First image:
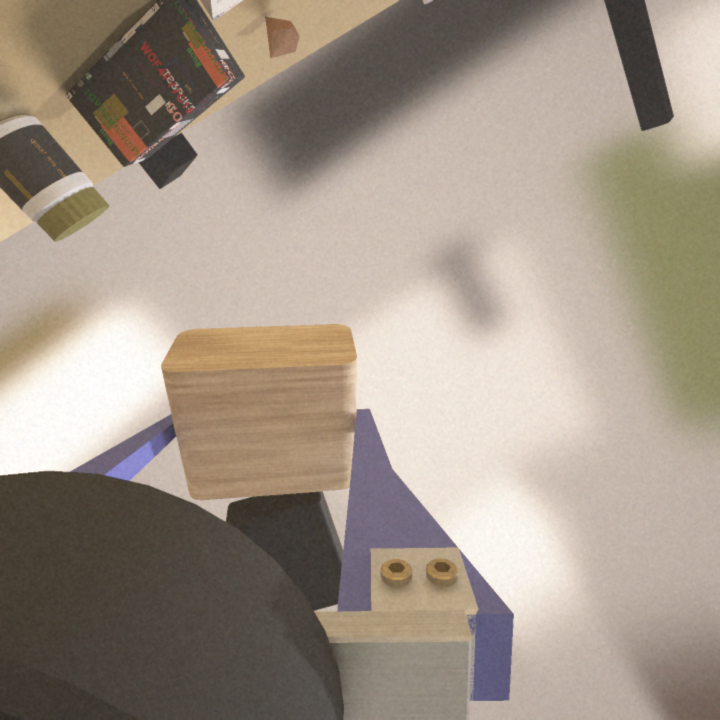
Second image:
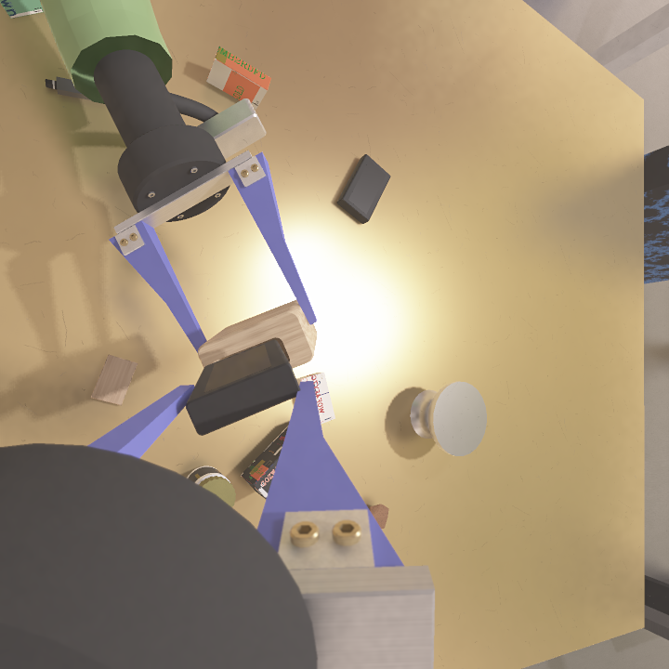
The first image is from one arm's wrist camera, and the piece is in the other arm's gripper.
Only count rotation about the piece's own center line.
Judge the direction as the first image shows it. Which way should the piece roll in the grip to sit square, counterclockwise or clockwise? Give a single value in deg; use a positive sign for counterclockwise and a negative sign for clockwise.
18

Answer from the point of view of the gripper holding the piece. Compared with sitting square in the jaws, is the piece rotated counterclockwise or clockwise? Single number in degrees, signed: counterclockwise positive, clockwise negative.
18
